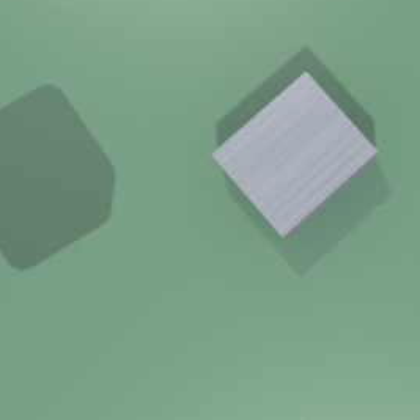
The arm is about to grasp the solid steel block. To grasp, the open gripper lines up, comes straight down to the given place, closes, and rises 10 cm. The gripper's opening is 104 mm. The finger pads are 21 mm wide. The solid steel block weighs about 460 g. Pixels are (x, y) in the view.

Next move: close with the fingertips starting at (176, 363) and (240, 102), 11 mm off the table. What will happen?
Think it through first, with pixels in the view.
Way in: clear.
The fingers overlap it by 18 mm from their tips.
They only catch its edge, so the first finger pushes it aside.
Answer: A finger catches its edge, and pushes it aside.
